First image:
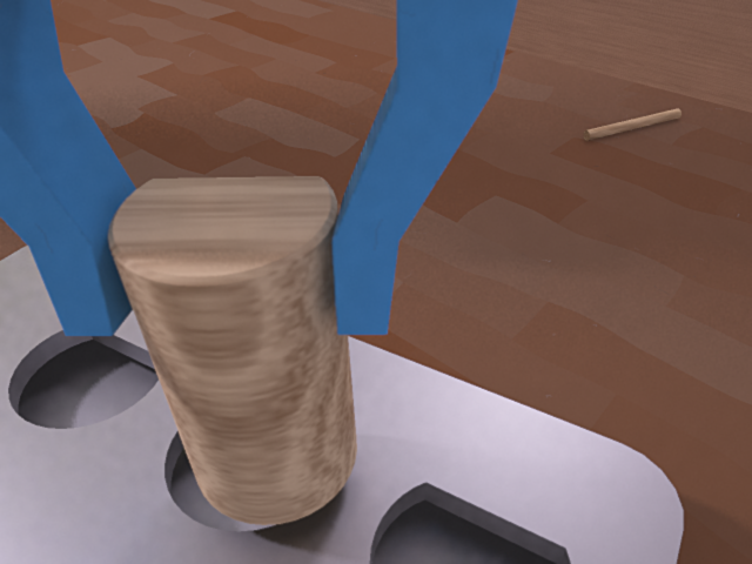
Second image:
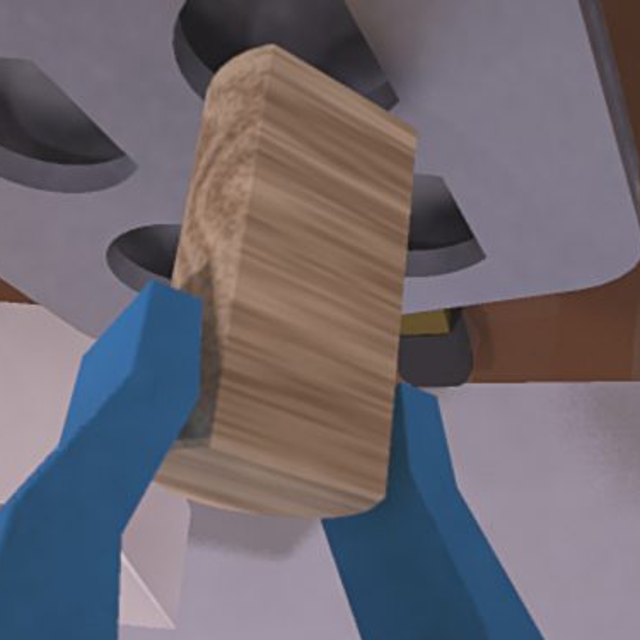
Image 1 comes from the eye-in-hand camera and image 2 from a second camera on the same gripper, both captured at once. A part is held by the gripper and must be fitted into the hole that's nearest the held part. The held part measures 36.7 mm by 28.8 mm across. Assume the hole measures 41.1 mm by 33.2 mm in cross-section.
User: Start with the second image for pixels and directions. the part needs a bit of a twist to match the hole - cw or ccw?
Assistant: cw

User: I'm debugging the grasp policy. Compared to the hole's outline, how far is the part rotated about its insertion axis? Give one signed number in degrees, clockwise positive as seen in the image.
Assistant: -28°

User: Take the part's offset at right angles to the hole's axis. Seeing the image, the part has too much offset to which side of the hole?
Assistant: The right

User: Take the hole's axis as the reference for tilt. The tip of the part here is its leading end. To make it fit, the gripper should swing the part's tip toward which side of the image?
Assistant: Left

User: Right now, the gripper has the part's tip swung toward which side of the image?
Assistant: Right

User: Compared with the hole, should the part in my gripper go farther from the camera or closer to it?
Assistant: It should go closer to the camera.
